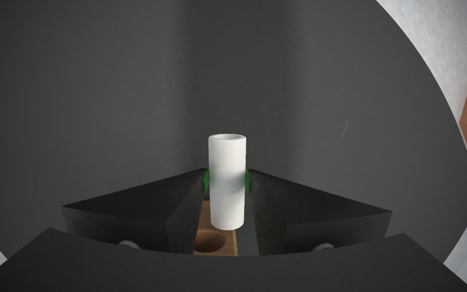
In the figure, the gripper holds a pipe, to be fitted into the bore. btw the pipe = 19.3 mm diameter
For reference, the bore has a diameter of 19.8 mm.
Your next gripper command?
Move the pipe 1.22 cm left and 1.24 cm towards the camera. Then push it straight in.
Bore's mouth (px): [206, 240]
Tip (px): [227, 220]
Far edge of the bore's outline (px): [206, 230]
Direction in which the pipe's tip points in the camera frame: [-0.01, 0.98, 0.22]
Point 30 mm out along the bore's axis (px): [204, 190]
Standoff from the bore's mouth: 0.51 cm
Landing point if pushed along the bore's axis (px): [227, 228]
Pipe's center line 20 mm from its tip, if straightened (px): [227, 189]
